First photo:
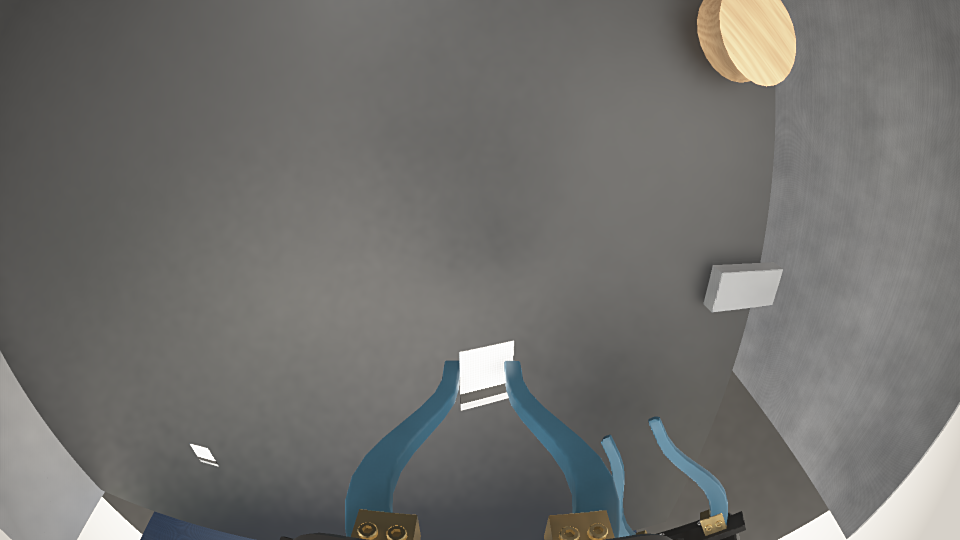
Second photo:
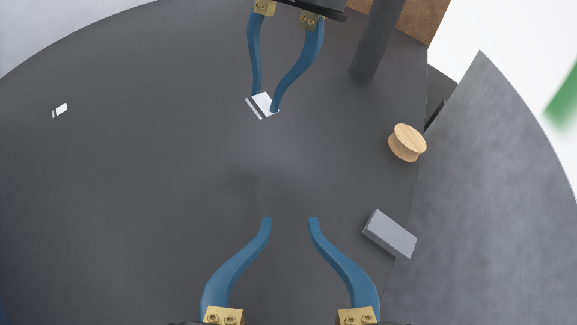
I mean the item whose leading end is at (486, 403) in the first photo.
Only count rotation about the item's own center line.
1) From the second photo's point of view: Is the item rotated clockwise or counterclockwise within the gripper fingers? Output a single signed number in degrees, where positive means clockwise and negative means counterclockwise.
25
